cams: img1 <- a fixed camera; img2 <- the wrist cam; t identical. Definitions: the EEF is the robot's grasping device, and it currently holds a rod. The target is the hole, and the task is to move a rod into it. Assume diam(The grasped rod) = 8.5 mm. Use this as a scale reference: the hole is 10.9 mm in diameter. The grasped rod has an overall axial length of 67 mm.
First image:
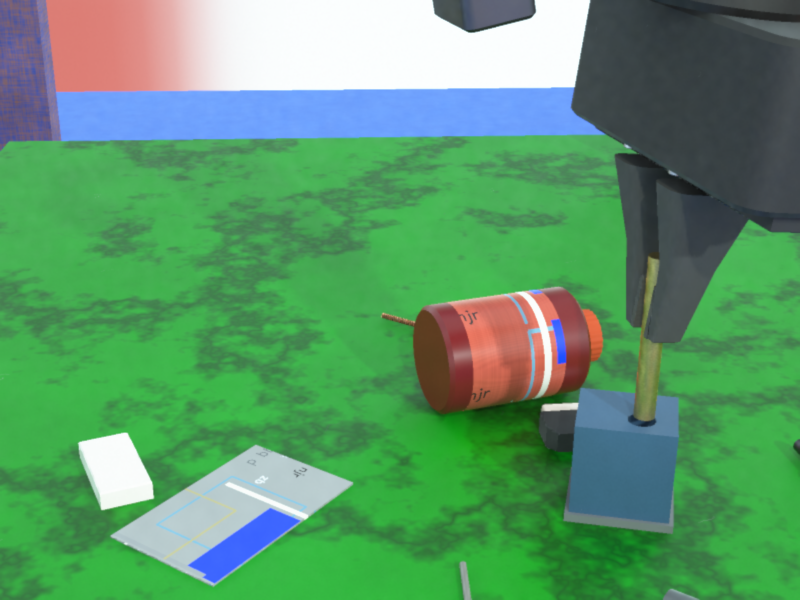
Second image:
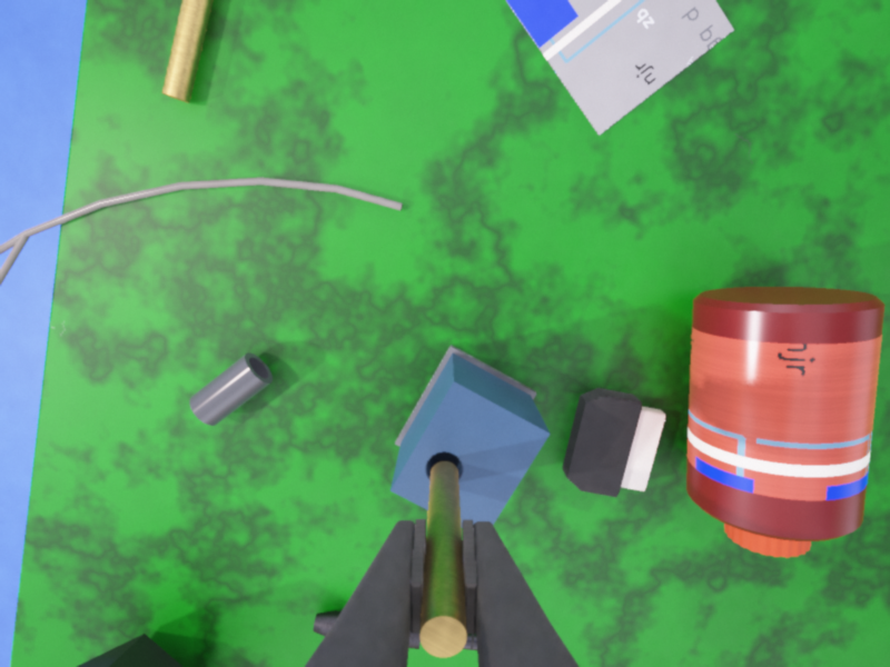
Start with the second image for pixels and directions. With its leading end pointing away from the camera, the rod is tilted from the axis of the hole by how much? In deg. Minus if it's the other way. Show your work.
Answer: If it were straight, the rod would be seen about 25° from end-on
It's seen about 25° from end-on
Its tail end leans 25 - 25 = 0°
=> 0
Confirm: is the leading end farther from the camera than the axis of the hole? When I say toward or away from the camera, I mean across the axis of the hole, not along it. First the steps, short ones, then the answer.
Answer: The second image: leading end at [444, 474], hole at [444, 469]
The first image: leading end at [644, 415], hole at [641, 419]
Let g be the gap along the axis, d the offset away from the second image's camera, and s the offset to the right in the second image
s ≈ 0.1 mm
In the second image it looks 1.5 mm out along the axis: 0.41 g + 0.91 d = 1.5
In the first image it looks 1.7 mm out along the axis: 0.88 g + 0.24 d + 0.41 s = 1.7
Solving: g = 1.6 mm, d = 0.9 mm
=> Yes
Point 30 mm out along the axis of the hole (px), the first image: [648, 350]
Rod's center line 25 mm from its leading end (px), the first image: [649, 358]
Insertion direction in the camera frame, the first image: [-0.01, 0.92, 0.40]
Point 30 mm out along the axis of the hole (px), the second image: [443, 520]
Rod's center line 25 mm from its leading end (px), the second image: [444, 517]
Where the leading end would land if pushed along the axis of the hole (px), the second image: [444, 472]
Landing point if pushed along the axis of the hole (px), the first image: [643, 419]
